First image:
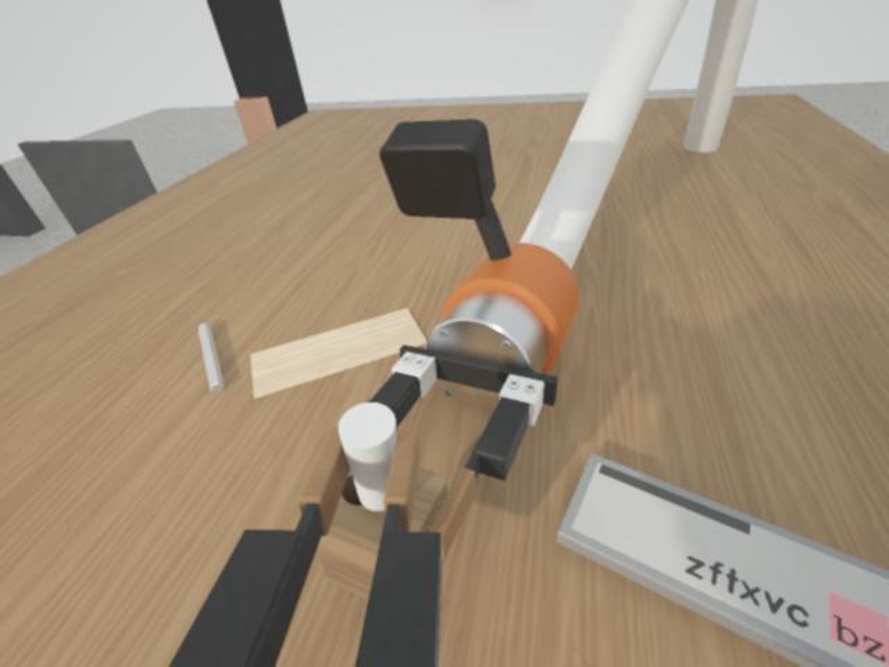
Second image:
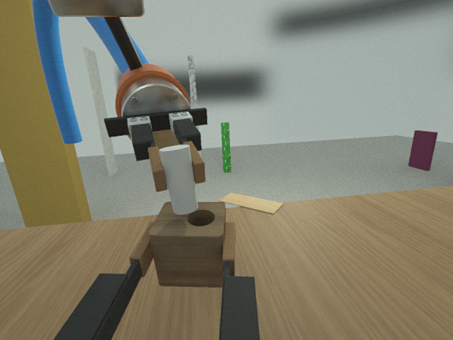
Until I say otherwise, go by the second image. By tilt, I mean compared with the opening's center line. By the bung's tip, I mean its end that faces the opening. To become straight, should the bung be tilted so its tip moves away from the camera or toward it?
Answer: It should be tilted so its tip moves away from the camera.
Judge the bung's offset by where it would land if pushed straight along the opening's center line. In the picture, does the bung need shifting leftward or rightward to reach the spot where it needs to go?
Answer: It needs shifting rightward.
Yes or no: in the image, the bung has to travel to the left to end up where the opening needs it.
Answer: No
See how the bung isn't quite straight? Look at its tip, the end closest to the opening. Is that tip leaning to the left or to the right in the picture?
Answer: Right
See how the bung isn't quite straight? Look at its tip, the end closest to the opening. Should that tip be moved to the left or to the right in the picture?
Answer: Left
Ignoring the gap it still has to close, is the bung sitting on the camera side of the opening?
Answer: No
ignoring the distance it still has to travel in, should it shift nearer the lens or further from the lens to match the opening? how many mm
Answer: nearer the lens, 4.3 mm
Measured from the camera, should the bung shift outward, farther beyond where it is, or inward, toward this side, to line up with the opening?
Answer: Inward
